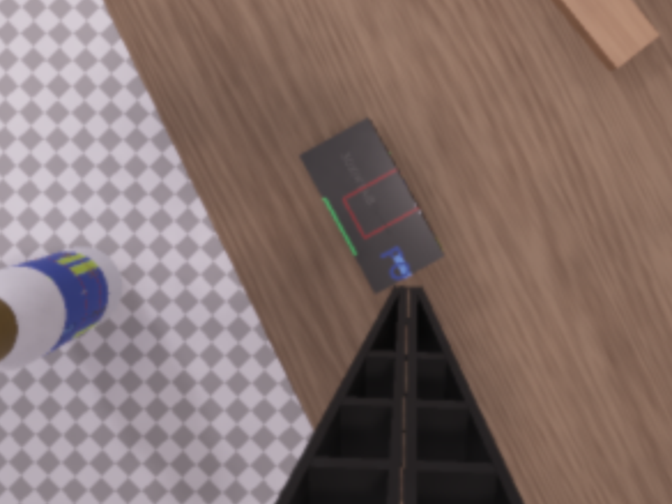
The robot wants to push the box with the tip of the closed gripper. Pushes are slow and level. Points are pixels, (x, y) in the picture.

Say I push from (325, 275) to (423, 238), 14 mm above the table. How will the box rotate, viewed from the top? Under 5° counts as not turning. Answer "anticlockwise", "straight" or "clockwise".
anticlockwise
